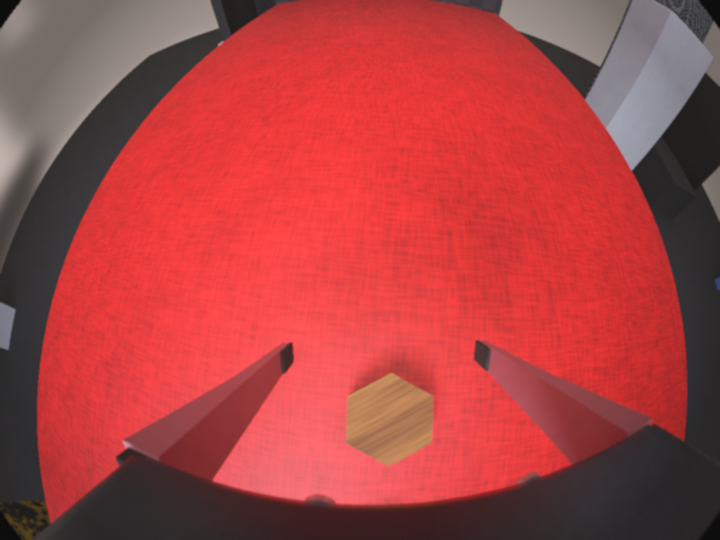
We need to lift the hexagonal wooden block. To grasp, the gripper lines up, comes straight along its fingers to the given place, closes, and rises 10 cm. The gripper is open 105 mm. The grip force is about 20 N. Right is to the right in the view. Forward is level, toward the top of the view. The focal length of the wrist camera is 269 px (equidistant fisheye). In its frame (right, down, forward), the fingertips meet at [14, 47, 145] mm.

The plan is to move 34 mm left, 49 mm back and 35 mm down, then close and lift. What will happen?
A finger hits the hexagonal wooden block on the way in.
